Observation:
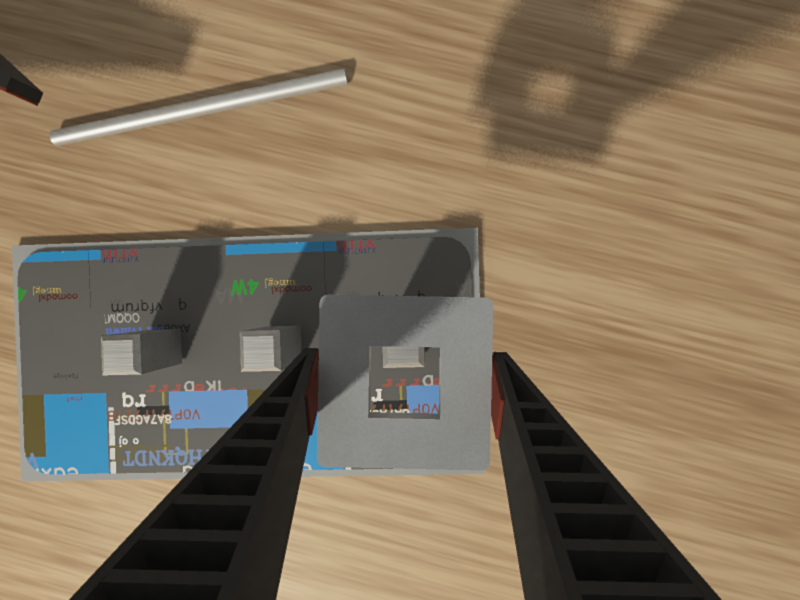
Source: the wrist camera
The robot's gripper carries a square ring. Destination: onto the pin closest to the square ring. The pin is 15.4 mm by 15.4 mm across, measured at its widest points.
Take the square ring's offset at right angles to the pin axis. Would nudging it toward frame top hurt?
No
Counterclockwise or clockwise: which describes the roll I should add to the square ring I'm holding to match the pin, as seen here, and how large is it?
Counterclockwise, 3°.
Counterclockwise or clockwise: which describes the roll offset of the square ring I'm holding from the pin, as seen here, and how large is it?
Clockwise, 3°.
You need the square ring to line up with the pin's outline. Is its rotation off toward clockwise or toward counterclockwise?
It's off toward clockwise.
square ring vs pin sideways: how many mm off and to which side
2.7 mm, right
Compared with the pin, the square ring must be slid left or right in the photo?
Left
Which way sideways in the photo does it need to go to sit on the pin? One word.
left
